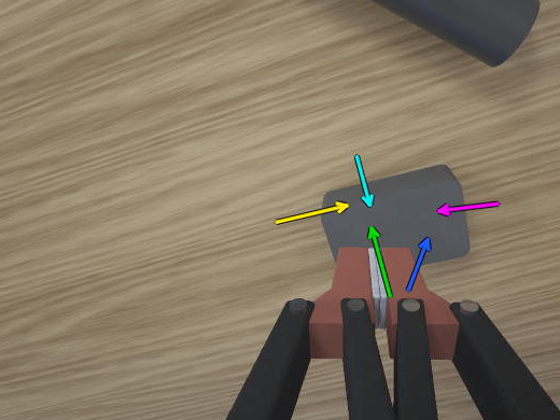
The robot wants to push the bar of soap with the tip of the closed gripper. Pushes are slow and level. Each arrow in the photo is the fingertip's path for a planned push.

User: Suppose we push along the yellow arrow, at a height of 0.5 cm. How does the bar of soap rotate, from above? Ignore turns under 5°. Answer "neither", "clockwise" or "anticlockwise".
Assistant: clockwise
